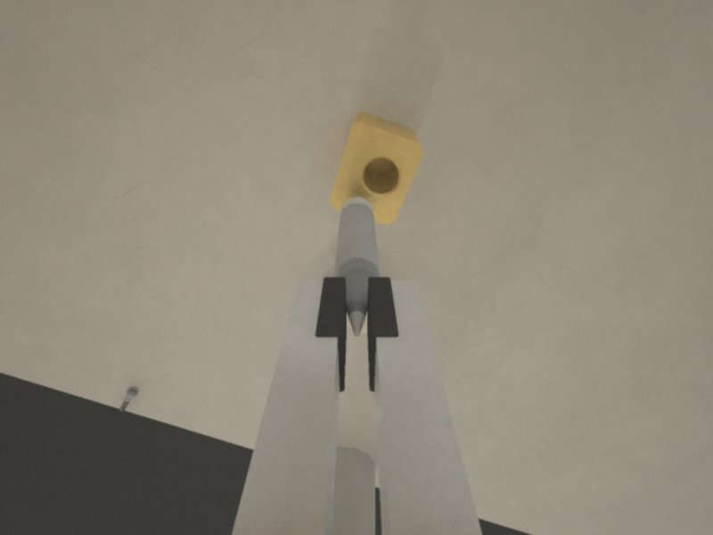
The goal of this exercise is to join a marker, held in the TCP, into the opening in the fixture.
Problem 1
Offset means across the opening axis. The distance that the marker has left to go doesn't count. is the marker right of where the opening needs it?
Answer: no
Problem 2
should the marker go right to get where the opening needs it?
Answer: yes
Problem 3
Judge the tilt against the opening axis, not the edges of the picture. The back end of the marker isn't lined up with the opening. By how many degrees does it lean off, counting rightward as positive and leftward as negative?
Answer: +2°
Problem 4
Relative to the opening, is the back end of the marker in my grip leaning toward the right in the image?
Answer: Yes
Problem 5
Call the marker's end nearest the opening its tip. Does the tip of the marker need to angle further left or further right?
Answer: Further right
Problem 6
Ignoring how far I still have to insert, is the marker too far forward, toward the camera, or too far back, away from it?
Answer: It's too far back.
